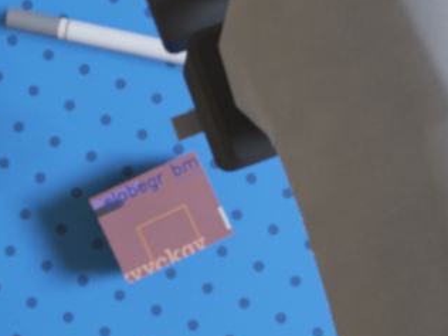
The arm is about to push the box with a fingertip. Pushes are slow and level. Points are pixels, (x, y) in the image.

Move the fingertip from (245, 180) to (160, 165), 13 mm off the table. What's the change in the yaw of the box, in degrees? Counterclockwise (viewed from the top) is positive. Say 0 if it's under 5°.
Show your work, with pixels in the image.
In the image, it goes mostly left.
The center of mass is at (161, 215).
The push's line passes above the center of mass.
Pushing left, above the center of mass, turns it counterclockwise.
Answer: 36
